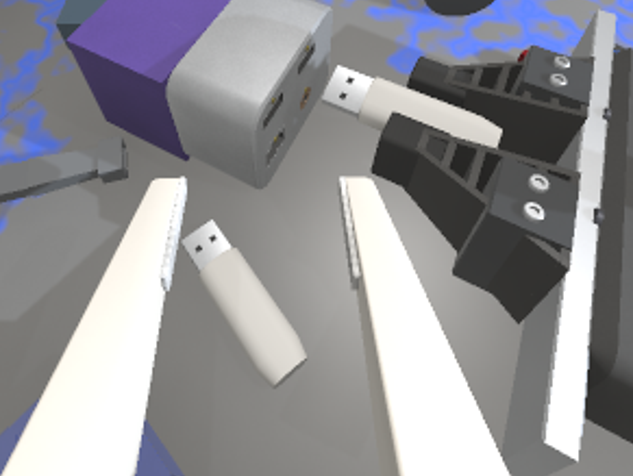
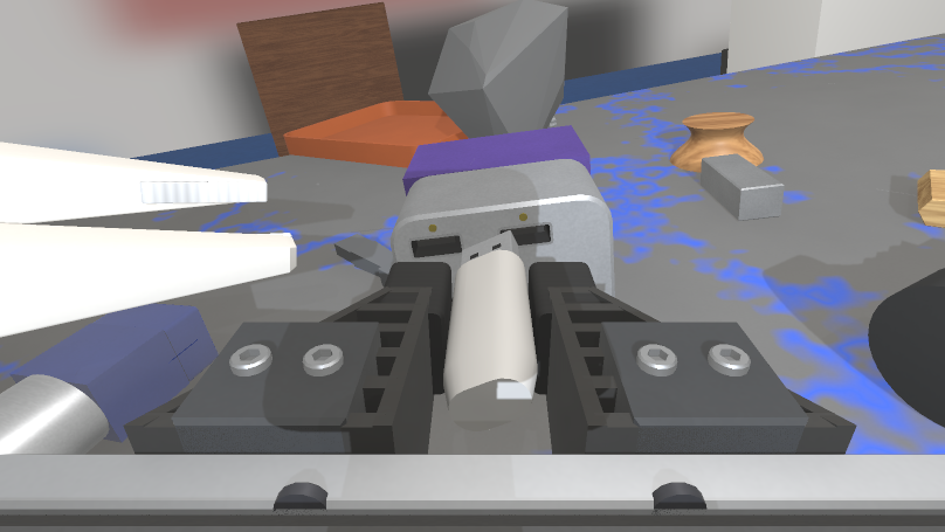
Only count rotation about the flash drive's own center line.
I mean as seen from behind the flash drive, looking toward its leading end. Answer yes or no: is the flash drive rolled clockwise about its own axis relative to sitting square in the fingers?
no
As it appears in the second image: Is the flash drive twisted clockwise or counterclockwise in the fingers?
counterclockwise
